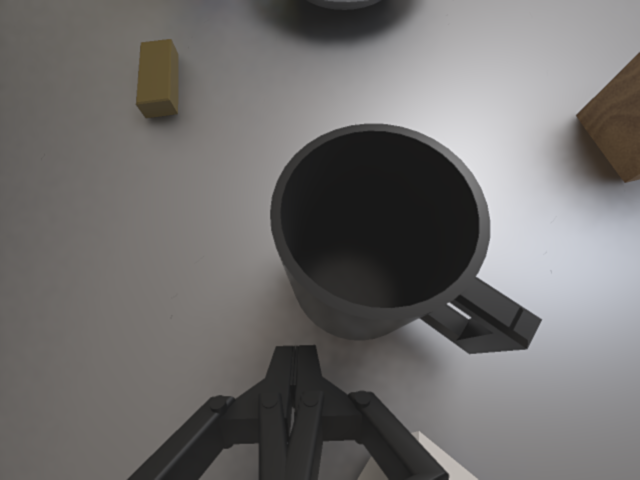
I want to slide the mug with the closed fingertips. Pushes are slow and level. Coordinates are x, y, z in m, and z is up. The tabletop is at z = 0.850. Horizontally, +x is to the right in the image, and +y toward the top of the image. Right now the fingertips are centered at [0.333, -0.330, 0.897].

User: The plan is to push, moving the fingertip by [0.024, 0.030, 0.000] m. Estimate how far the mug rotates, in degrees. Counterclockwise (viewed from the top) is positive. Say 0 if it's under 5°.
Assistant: 0

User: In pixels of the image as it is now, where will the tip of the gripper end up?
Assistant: [357, 278]

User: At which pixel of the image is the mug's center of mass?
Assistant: [374, 260]

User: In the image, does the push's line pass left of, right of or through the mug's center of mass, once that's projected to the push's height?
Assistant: Through it

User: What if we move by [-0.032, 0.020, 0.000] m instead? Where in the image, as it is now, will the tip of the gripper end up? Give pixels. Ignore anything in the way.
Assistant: [218, 302]
